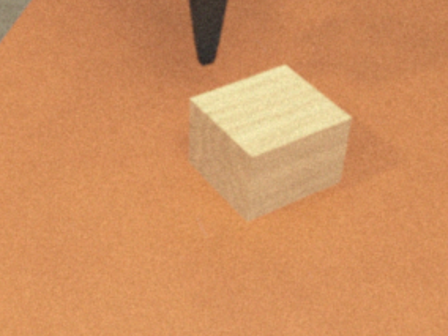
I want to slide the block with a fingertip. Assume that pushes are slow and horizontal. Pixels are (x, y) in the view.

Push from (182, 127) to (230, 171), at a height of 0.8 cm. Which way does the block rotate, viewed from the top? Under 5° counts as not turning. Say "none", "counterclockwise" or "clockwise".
counterclockwise
